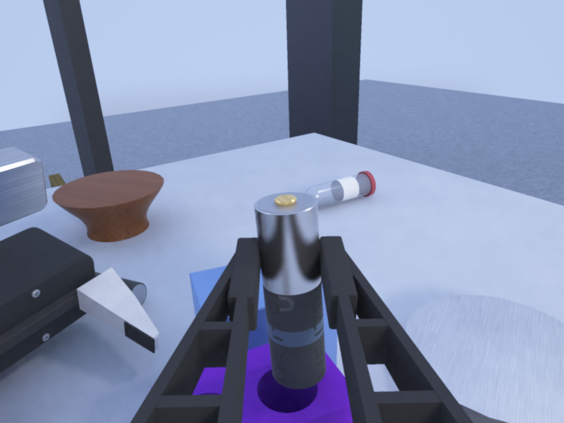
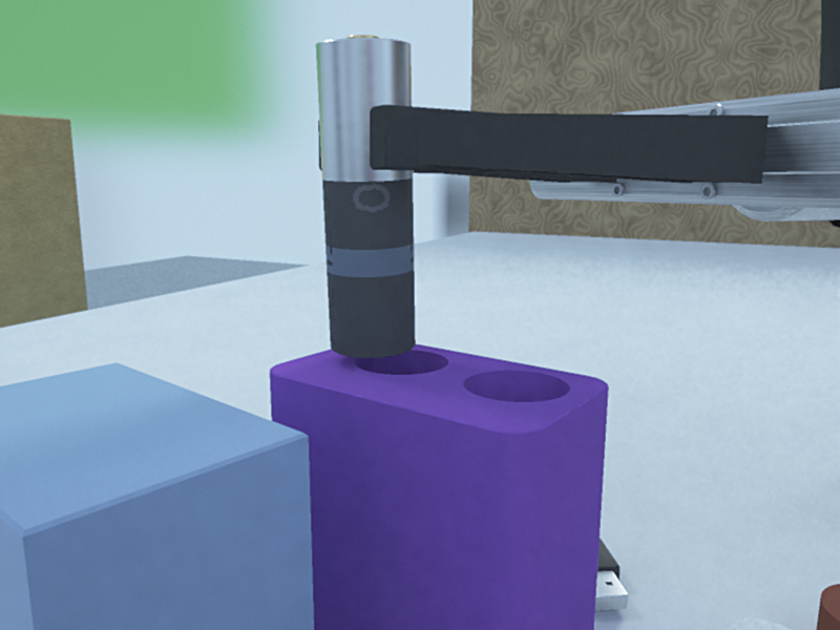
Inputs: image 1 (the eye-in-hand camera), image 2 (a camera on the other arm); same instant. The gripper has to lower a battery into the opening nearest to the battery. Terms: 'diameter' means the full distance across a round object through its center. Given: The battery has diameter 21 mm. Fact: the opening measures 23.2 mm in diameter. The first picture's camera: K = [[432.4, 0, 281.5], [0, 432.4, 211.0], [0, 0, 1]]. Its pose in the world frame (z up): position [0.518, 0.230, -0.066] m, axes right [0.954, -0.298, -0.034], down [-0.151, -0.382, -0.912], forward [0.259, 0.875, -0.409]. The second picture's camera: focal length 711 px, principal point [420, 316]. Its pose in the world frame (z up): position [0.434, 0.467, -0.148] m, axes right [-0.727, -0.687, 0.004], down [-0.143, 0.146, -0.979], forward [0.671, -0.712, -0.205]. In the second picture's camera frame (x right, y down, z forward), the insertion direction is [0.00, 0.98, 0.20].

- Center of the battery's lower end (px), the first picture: [299, 369]
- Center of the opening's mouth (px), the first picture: [287, 387]
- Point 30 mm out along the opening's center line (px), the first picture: [284, 324]
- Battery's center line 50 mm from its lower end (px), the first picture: [289, 255]
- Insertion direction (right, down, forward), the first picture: [0.03, 0.91, 0.41]
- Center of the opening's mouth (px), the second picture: [401, 361]
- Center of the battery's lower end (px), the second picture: [373, 345]
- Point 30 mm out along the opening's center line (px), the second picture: [401, 239]
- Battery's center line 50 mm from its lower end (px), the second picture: [366, 136]
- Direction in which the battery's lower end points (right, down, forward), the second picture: [0.01, 0.96, 0.26]
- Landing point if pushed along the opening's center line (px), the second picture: [373, 359]
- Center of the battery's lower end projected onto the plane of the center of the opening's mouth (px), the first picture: [299, 376]

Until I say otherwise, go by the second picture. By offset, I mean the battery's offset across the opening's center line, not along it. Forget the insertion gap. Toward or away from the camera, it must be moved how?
Toward the camera

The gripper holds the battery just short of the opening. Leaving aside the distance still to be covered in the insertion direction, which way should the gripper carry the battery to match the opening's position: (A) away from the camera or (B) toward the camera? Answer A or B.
B

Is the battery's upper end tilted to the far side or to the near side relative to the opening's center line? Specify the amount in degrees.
Near side, 3.4°

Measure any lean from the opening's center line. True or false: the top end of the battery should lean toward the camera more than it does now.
False

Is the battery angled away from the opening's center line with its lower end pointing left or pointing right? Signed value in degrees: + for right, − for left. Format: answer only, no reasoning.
1.1

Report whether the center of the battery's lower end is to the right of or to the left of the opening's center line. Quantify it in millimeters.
Left, 6.9 mm

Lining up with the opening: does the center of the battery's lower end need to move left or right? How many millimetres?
Right, 6.9 mm
